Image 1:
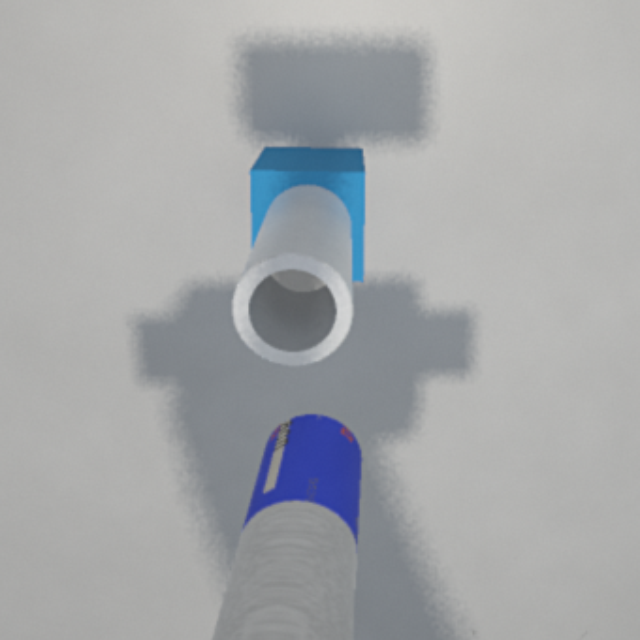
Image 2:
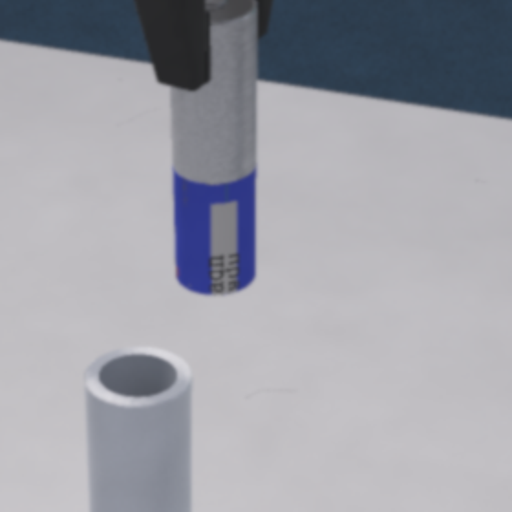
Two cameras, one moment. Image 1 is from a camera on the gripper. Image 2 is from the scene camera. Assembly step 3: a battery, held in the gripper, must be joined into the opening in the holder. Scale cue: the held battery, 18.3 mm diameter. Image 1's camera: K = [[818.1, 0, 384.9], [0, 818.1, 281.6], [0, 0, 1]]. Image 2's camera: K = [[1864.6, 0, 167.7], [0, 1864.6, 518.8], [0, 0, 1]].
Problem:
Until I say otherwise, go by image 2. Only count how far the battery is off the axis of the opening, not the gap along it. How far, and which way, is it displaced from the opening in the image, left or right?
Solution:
18.1 mm right
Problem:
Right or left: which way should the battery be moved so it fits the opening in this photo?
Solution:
left
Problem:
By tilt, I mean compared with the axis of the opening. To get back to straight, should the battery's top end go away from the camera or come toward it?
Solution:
Away
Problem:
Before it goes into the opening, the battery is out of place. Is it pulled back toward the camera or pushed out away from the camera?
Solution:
Pulled back
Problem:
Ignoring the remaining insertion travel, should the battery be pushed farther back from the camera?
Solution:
Yes.
